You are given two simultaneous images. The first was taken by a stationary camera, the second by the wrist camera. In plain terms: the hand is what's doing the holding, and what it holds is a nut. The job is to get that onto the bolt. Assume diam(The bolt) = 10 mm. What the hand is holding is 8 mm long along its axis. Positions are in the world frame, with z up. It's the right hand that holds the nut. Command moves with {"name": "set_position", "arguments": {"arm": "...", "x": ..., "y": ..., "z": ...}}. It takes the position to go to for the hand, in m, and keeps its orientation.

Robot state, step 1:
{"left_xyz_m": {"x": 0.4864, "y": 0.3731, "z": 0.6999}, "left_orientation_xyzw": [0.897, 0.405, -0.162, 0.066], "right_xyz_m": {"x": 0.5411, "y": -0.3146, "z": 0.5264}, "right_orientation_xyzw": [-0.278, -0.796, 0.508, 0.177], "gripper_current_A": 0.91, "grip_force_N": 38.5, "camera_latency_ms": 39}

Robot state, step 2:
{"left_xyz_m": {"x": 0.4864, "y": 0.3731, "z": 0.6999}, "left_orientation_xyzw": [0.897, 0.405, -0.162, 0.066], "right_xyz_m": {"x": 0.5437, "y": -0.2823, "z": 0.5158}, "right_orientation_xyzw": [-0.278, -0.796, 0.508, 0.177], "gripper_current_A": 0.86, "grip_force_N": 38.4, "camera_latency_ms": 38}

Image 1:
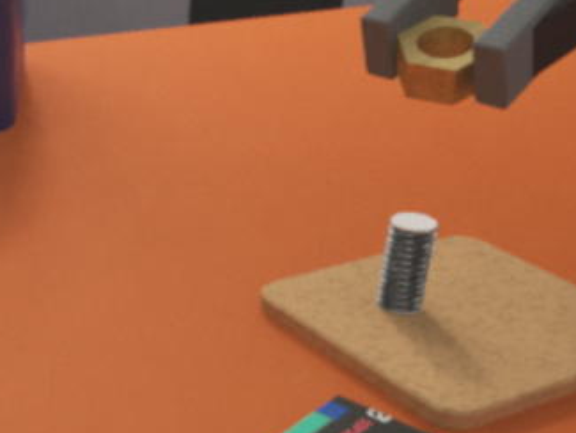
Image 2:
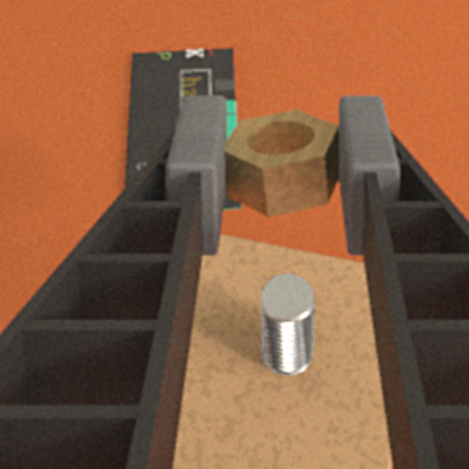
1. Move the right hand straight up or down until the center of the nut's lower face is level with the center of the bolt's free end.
{"name": "set_position", "arguments": {"arm": "right", "x": 0.5437, "y": -0.2823, "z": 0.4849}}
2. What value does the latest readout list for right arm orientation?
[-0.278, -0.796, 0.508, 0.177]
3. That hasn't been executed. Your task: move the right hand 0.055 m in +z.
{"name": "set_position", "arguments": {"arm": "right", "x": 0.5437, "y": -0.2823, "z": 0.5708}}
